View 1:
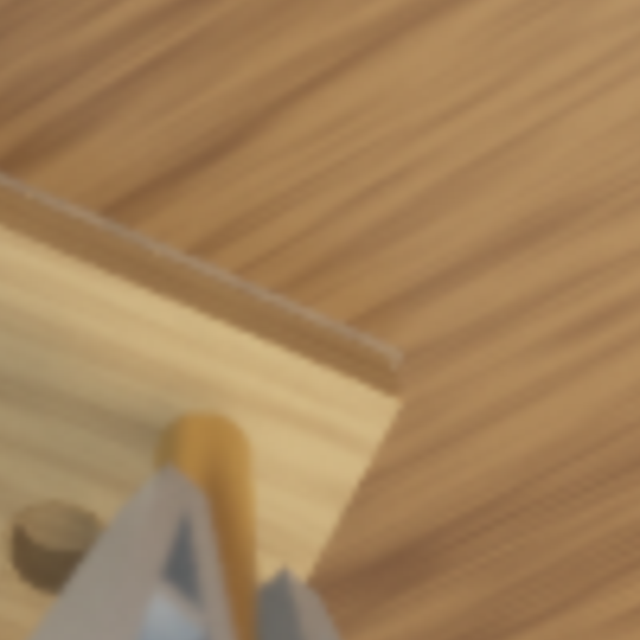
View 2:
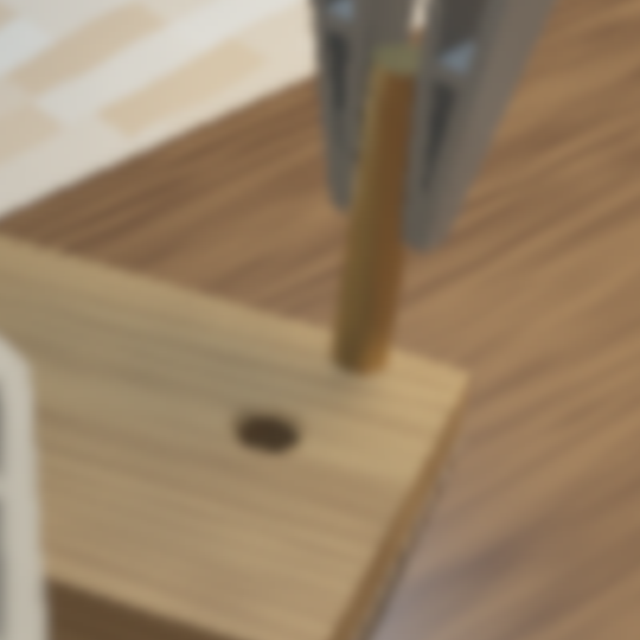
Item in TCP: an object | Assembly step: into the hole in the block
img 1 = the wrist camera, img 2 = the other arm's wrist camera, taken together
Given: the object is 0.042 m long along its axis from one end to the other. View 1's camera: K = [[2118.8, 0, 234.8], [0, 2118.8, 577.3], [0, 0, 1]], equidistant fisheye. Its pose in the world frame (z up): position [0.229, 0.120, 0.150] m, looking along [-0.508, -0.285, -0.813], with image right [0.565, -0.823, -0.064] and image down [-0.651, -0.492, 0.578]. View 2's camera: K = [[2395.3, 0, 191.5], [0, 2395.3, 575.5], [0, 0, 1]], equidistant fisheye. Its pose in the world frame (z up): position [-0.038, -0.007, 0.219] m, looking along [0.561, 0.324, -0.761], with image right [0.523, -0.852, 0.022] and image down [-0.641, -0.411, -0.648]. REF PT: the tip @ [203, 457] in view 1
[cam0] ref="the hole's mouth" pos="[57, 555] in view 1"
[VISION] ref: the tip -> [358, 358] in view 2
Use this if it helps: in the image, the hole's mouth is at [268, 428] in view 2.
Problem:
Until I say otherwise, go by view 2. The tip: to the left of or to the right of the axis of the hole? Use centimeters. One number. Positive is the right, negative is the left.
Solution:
0.96
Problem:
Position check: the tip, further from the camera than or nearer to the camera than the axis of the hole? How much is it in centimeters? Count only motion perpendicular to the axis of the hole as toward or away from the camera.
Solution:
Further, 1.20 cm
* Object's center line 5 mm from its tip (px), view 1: [203, 484]
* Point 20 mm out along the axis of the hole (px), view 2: [286, 289]
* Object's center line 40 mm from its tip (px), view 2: [403, 71]
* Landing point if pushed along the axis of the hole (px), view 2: [354, 383]
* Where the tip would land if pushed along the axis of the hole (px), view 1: [203, 438]
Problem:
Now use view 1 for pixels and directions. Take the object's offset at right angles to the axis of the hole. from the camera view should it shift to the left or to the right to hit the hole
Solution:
to the left
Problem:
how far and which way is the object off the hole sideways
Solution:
10.6 mm right
